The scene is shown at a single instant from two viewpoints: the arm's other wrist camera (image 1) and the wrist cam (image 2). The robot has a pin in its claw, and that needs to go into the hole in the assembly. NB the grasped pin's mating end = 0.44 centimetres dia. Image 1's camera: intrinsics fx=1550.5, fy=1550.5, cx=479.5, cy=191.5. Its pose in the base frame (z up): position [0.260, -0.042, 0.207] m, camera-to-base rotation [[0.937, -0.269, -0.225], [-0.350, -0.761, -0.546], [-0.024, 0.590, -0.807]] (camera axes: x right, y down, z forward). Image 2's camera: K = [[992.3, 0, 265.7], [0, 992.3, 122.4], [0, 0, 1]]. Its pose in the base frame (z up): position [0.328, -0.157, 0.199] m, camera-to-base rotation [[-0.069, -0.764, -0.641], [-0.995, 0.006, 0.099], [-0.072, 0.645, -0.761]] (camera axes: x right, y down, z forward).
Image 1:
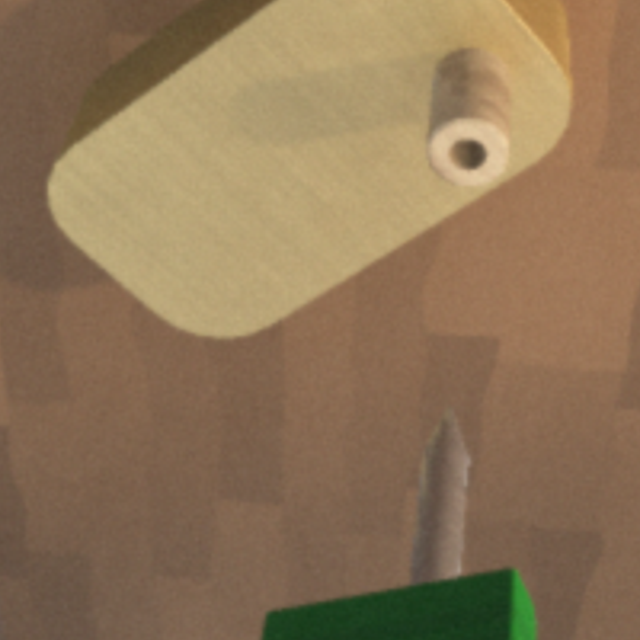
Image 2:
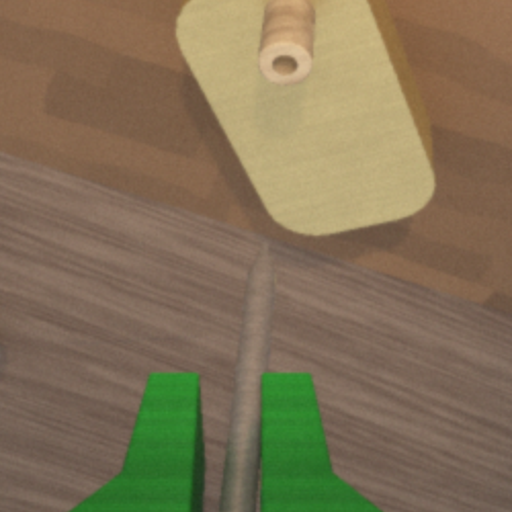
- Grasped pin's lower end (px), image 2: (265, 243)
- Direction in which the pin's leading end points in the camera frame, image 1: [0.05, -0.59, 0.81]
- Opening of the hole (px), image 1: (467, 154)
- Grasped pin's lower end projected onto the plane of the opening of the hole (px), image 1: (464, 152)
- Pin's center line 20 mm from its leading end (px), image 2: (253, 353)
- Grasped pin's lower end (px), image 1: (449, 409)
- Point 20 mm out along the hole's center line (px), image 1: (462, 256)
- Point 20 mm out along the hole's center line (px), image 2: (278, 135)
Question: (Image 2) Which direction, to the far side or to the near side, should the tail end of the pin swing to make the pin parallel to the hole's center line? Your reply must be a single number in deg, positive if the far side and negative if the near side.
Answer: -1
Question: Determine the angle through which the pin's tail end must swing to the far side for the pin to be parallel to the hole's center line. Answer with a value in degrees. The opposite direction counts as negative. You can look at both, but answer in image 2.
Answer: -1
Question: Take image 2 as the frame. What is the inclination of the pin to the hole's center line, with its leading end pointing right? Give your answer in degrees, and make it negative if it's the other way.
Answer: 0
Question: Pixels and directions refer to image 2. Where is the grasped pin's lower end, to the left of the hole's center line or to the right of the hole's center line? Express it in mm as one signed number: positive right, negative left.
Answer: -0.4
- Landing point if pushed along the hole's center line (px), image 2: (282, 66)
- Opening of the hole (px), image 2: (284, 65)
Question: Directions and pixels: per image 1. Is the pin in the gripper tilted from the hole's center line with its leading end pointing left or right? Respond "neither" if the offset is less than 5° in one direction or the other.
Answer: neither
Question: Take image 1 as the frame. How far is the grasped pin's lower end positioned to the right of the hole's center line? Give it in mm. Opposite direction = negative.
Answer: -0.5
